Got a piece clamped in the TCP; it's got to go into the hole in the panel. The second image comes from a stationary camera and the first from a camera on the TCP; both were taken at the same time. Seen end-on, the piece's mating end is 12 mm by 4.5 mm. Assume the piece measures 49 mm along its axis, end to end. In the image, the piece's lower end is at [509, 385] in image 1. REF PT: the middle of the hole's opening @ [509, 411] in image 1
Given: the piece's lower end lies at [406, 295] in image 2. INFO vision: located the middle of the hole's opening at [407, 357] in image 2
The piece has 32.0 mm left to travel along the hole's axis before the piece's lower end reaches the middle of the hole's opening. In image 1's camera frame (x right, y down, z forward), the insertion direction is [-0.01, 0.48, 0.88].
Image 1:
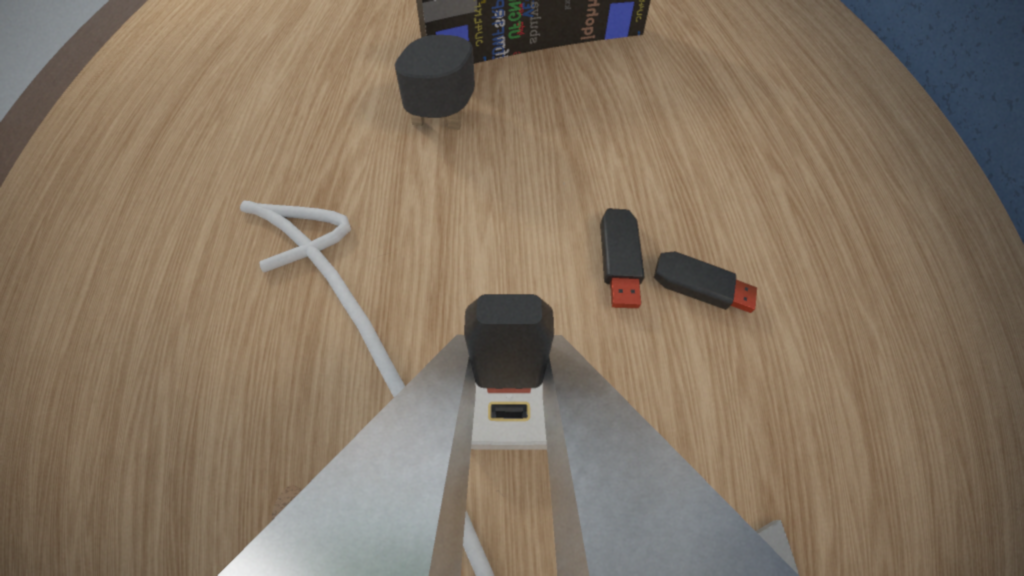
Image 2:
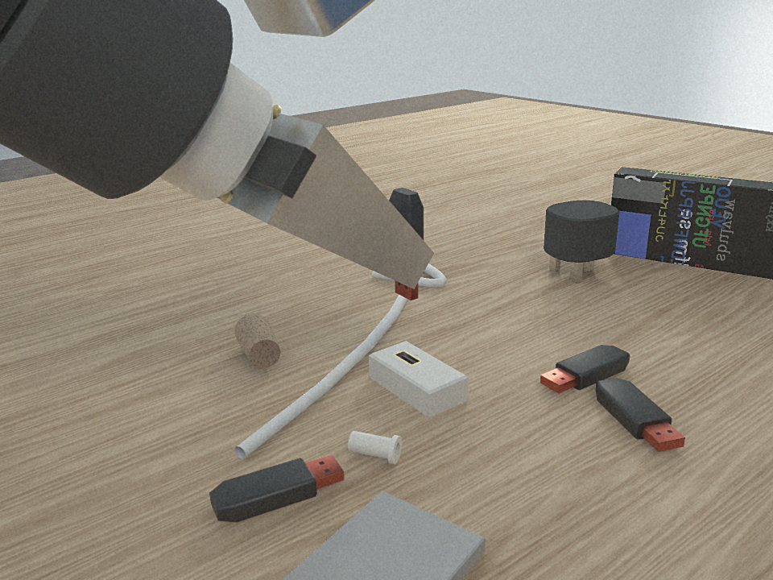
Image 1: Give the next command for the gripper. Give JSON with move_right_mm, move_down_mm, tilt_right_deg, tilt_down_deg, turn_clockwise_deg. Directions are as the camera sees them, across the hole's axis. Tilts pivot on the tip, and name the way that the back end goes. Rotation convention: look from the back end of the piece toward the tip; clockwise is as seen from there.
{"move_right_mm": 0.1, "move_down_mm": 0.0, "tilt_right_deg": 0, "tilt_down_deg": 0, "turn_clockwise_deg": 0}
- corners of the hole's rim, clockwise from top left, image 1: [490, 403], [527, 403], [527, 418], [490, 418]
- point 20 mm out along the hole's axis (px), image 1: [509, 396]
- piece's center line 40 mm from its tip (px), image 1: [509, 328]
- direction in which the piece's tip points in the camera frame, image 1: [-0.01, 0.48, 0.88]
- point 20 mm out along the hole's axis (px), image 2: [407, 319]
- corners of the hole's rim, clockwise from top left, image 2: [394, 354], [403, 351], [420, 361], [411, 364]
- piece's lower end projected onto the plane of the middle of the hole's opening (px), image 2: [407, 357]
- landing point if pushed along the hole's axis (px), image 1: [508, 411]
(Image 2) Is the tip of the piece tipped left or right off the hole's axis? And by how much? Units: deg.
0°
